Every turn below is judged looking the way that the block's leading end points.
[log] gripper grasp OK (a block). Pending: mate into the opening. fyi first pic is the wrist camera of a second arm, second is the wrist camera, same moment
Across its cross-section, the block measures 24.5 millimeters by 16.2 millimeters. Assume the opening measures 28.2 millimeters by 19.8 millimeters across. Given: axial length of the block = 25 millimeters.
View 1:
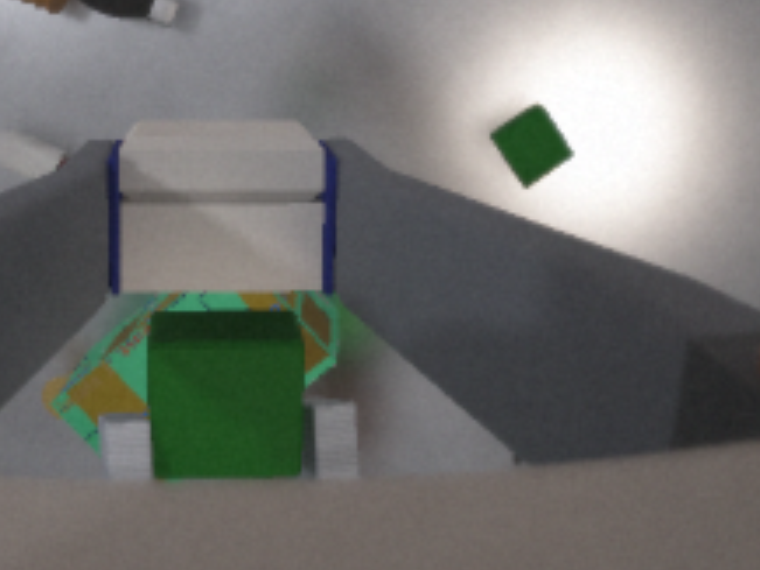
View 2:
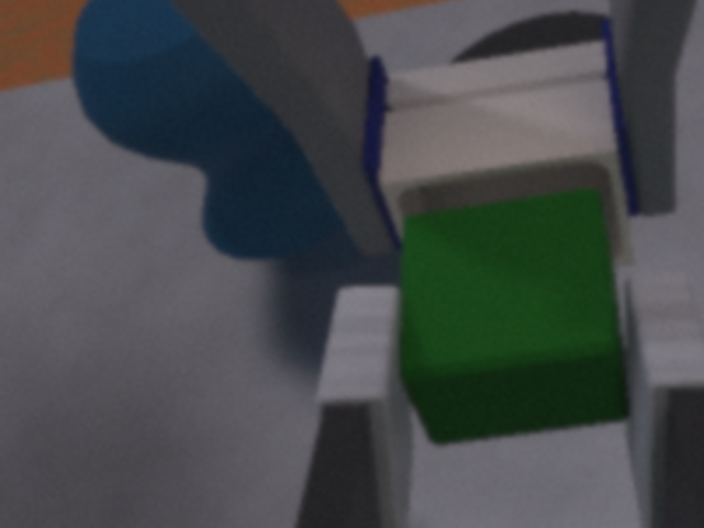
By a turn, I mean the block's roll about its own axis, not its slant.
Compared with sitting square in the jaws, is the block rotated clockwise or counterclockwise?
Counterclockwise

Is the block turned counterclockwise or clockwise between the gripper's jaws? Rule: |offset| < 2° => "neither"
Counterclockwise
